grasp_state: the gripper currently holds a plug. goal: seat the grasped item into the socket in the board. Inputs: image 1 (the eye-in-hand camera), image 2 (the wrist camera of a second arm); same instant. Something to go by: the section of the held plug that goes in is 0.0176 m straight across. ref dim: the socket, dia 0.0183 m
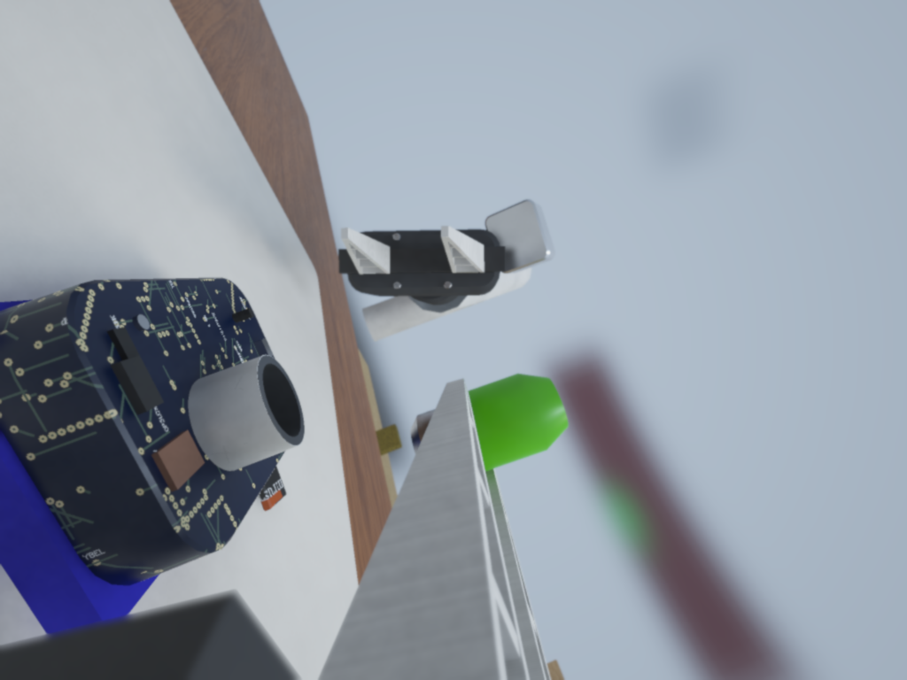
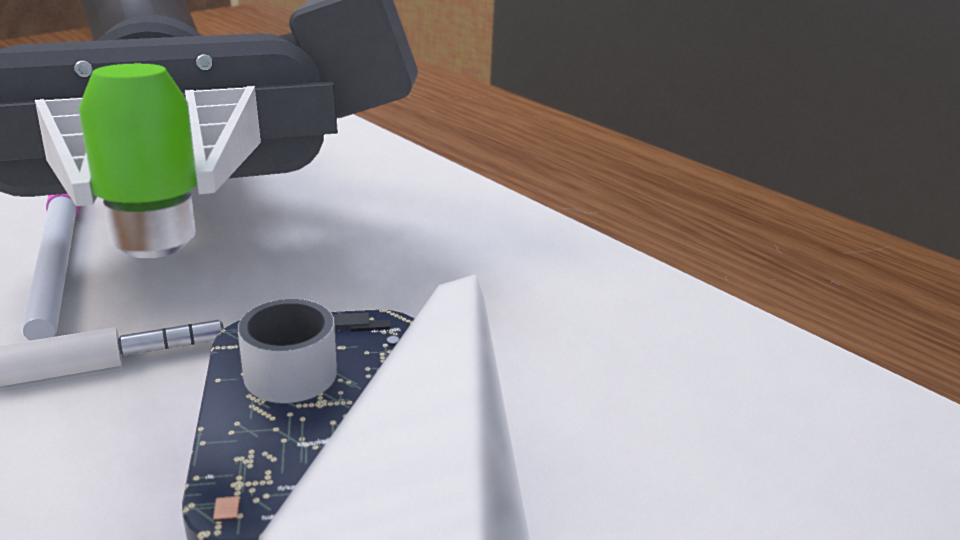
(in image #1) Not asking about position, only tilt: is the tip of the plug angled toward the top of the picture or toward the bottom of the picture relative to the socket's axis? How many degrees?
Up, 2°

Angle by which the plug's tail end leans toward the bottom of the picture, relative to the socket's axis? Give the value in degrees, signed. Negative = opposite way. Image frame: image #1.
2

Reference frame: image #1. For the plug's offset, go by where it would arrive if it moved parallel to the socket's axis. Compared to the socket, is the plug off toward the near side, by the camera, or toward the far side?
Toward the far side, 12 mm.

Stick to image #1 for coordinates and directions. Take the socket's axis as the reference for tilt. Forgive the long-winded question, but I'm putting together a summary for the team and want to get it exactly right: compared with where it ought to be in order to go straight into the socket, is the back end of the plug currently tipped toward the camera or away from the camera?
Toward

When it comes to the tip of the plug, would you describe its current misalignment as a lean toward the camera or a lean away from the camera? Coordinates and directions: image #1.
Away

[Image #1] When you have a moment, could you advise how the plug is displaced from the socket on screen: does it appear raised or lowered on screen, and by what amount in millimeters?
Lowered, 24 mm

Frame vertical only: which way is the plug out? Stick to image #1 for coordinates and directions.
Toward the bottom
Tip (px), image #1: x=418, y=450
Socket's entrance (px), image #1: x=282, y=399
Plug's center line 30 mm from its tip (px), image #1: x=527, y=412
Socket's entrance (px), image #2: x=286, y=323
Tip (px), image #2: x=154, y=246
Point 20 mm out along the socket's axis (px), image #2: x=280, y=251
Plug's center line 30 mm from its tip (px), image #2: x=135, y=110
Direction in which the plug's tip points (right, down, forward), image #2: [-0.03, 0.91, 0.41]
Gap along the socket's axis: 25 mm
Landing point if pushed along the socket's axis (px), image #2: x=170, y=339
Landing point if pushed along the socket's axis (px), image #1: x=328, y=485

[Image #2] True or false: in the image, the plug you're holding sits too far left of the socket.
True

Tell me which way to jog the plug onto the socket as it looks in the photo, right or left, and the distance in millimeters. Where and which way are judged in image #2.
Right, 26 millimeters
